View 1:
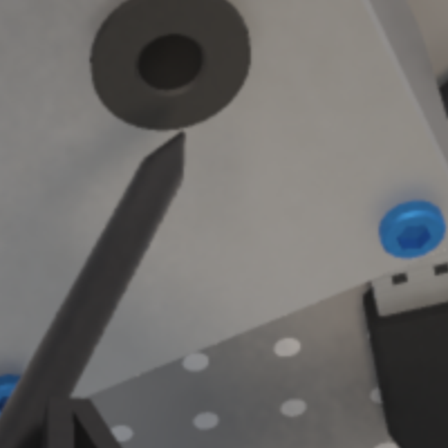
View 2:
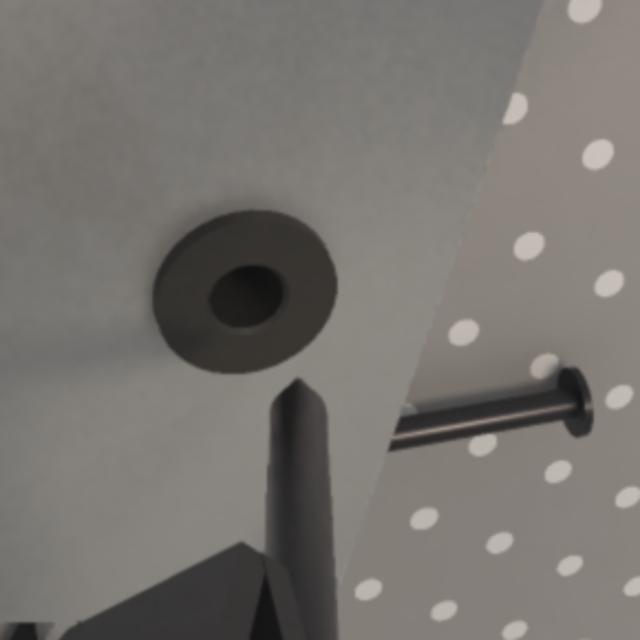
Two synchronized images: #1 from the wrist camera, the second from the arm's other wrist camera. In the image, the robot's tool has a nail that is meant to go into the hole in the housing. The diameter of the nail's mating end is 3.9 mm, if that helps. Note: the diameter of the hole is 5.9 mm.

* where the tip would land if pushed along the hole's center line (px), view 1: [172, 53]
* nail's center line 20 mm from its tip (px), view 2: [299, 510]
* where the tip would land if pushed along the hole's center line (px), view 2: [260, 289]
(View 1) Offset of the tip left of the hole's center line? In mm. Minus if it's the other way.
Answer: 0
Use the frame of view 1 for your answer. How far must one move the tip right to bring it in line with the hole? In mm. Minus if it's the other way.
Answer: 0
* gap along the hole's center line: 12 mm
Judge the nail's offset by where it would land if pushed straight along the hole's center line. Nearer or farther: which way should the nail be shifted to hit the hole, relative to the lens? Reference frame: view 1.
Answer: Farther
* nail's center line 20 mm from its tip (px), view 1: [104, 278]
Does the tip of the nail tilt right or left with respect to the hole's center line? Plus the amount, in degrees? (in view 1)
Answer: 21° right
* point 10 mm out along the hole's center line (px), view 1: [178, 134]
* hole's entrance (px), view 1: [170, 65]
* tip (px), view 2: [298, 381]
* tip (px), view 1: [182, 134]
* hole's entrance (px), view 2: [248, 300]
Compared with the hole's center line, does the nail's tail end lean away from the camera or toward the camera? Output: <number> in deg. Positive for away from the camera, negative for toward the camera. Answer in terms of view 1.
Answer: -6
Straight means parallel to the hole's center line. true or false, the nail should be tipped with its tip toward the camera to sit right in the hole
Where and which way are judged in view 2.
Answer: true
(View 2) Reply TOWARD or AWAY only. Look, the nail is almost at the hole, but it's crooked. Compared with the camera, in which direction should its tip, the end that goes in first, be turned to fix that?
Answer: TOWARD
